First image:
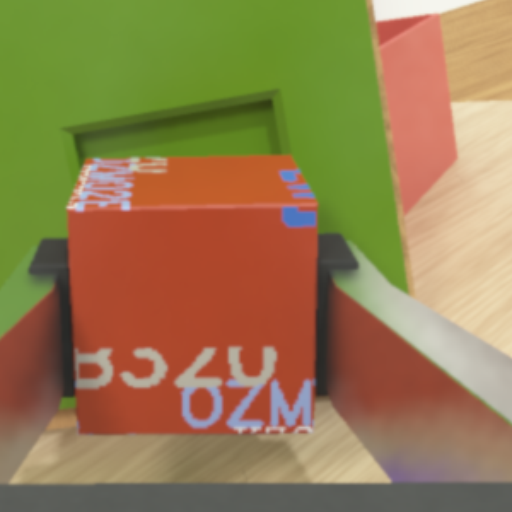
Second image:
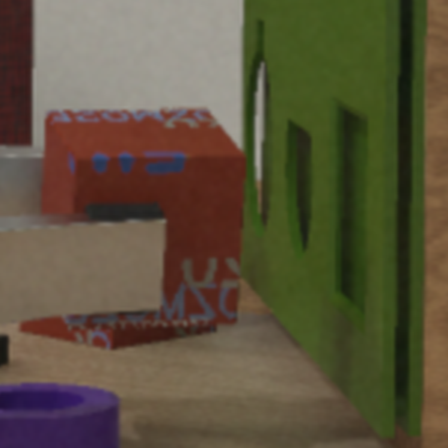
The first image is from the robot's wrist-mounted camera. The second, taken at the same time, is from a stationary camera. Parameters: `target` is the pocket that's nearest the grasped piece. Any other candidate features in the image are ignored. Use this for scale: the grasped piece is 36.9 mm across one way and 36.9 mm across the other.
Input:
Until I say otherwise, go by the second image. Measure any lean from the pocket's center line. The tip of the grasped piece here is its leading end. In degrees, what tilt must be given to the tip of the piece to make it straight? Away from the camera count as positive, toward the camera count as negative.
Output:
-6°
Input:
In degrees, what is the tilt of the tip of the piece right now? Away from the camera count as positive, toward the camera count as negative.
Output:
+6°
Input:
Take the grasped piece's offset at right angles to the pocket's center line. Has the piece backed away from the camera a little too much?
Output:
No
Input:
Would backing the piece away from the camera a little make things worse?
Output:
No
